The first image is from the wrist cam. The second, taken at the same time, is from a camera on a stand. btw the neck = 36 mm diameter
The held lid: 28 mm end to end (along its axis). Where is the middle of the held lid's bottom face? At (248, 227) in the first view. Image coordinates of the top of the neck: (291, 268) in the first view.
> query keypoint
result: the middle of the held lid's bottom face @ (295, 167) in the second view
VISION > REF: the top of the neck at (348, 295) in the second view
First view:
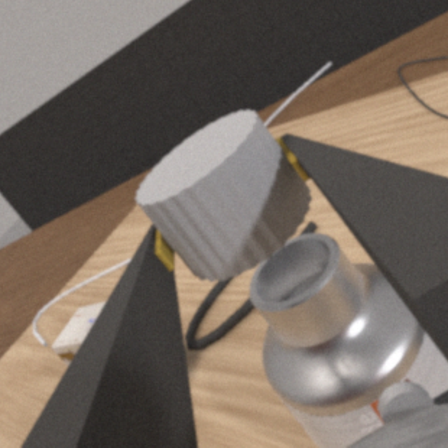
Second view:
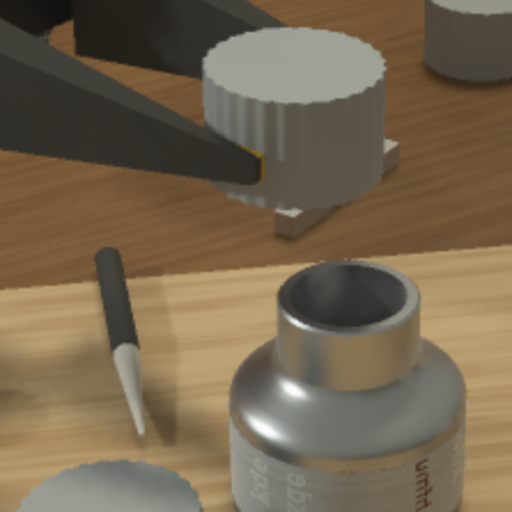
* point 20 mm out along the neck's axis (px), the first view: (259, 225)
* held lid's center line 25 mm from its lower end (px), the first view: (201, 163)
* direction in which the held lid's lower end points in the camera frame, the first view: [0.59, 0.79, 0.16]
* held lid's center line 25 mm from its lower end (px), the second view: (295, 76)
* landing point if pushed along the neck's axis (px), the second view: (296, 272)
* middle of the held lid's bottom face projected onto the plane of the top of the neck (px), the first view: (302, 299)
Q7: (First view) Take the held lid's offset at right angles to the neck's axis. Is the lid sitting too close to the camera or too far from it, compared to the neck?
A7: Too close
